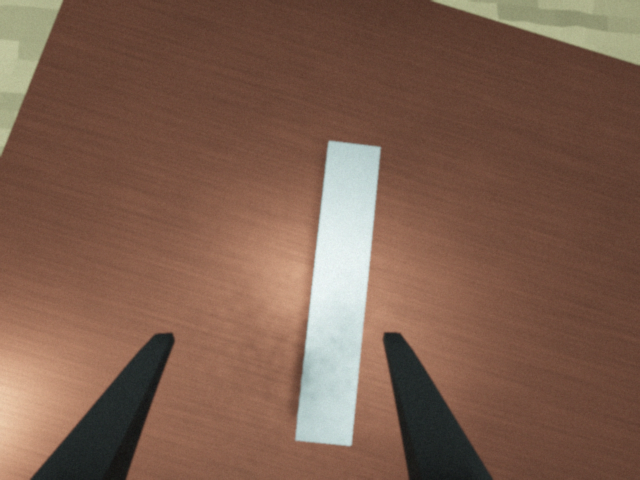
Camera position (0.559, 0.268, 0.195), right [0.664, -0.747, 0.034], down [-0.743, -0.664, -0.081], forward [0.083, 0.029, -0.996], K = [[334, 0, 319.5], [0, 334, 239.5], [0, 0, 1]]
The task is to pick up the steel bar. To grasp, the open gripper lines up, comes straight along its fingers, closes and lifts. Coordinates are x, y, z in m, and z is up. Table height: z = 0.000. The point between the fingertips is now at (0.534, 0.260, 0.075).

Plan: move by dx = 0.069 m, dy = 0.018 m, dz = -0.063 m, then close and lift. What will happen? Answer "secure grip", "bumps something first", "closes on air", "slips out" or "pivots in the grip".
pivots in the grip
